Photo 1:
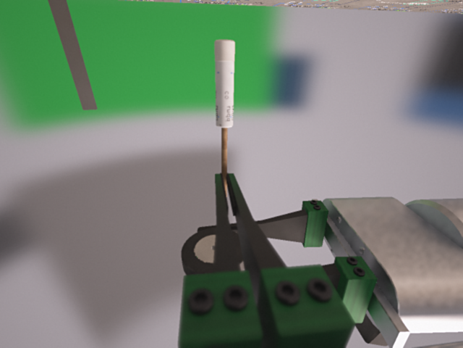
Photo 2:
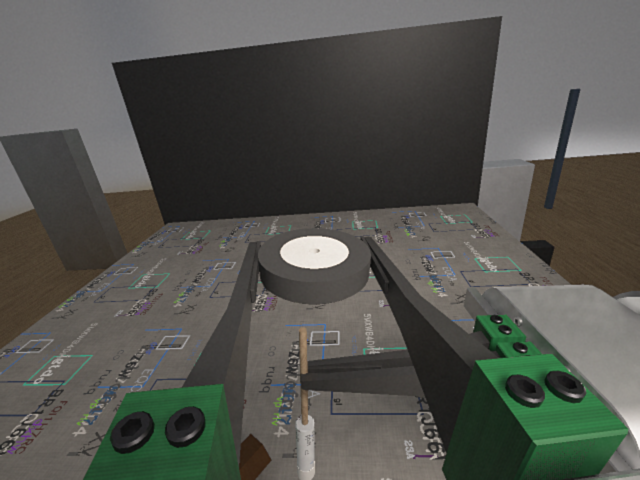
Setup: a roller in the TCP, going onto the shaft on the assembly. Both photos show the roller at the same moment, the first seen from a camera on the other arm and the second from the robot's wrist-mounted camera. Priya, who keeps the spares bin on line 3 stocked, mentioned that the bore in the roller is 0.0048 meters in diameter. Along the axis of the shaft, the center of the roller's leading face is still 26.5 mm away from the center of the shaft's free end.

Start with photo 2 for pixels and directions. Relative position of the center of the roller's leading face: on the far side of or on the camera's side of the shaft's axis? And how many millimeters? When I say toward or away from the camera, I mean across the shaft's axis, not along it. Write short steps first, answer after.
Photo 2: leading end at [314, 271], shaft at [302, 330]
Photo 1: leading end at [214, 247], shaft at [224, 213]
Let g be the gap along the axis, d the offset away from photo 2's camera, and s the offset to the right in photo 2
s ≈ 5.8 mm
In photo 2 it looks 25.2 mm out along the axis: 0.77 g + 0.64 d - 0.02 s = 25.2
In photo 1 it looks -7.4 mm across the axis (right is positive): -1.0 d + 0.06 s = -7.4
Solving: g = 26.4 mm, d = 7.7 mm
So: far side, 7.7 mm

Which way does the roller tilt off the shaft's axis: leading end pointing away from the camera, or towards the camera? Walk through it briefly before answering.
Leading end at [314, 271]
10 mm back along its center line: [314, 252]
If it were straight, that would be at [314, 252]
The difference has a component of 0.4 px towards the camera
At about 1.0 px/mm, that's 0.4 / 1.0 = 0.4 mm
Its back end leans asin(0.4 / 10) = 2° that way, so its leading end points away from the camera
So: away
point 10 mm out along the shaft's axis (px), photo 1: [224, 224]
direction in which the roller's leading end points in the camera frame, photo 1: [-0.02, -0.91, -0.41]
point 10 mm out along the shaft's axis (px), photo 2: [302, 312]
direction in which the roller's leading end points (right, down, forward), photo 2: [-0.01, 0.90, 0.44]
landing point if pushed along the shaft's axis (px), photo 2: [314, 319]
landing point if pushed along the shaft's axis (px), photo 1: [213, 218]

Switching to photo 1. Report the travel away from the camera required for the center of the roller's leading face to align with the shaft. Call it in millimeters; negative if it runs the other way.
+6.1

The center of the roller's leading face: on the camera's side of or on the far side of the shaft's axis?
camera's side
